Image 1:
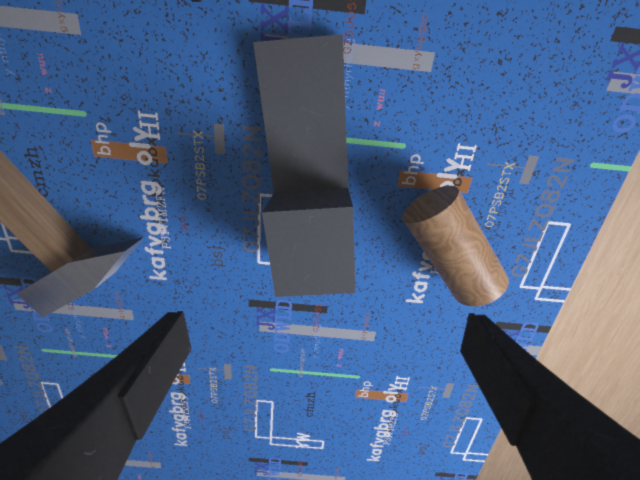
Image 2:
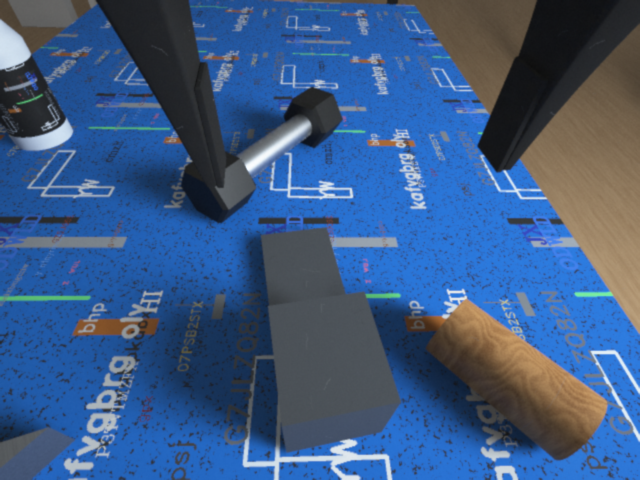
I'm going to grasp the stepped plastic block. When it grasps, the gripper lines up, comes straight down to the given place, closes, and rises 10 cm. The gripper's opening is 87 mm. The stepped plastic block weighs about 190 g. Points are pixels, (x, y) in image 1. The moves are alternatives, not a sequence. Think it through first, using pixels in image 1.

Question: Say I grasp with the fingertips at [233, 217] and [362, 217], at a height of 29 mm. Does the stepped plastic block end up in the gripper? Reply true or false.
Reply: Way in: clear.
The fingers overlap it by 24 mm from their tips.
Width at the pads: 53 mm
Once gripped, the pads press on it head-on.
Weight: about 190 g
Center of mass: [311, 213], 1 mm horizontally from the middle of where it's gripped
The pads can hold that.
Answer: true

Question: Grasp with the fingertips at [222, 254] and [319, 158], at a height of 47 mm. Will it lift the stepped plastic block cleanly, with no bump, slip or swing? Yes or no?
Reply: Way in: clear.
The fingers overlap it by 6 mm from their tips.
They meet a corner or a slope.
That's too steep for friction to hold.
Answer: No

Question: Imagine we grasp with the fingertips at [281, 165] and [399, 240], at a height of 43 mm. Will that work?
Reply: Way in: clear.
The fingers overlap it by 10 mm from their tips.
They meet a corner or a slope.
That's too steep for friction to hold.
Answer: No.

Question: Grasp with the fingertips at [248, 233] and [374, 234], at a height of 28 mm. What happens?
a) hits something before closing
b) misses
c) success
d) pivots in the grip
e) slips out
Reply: Way in: clear.
The fingers overlap it by 25 mm from their tips.
Width at the pads: 53 mm
Once gripped, the pads press on it head-on.
Weight: about 190 g
Center of mass: [311, 213], 13 mm horizontally from the middle of where it's gripped
The pads can hold that.
Answer: c

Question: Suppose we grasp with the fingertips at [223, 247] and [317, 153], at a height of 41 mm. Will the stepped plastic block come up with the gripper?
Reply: Way in: clear.
The fingers overlap it by 13 mm from their tips.
They meet a corner or a slope.
That's too steep for friction to hold.
Answer: No
